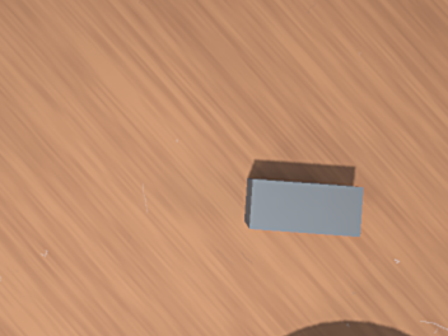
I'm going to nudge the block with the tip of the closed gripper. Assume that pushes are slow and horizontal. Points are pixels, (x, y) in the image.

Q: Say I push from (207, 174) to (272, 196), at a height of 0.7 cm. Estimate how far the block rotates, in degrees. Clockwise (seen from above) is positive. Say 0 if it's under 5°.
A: 0
